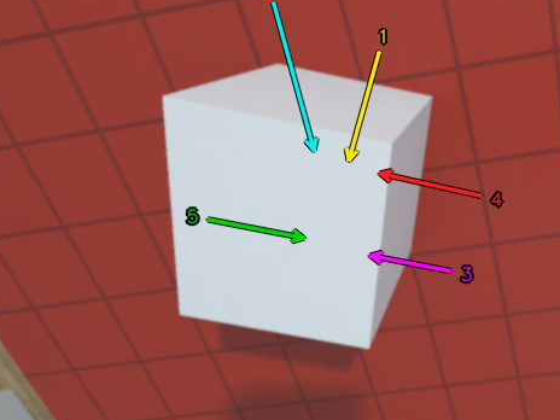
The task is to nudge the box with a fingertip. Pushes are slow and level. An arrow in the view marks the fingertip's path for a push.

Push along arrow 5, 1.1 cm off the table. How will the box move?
It slides, and turns counterclockwise by about 30° (seen from above).
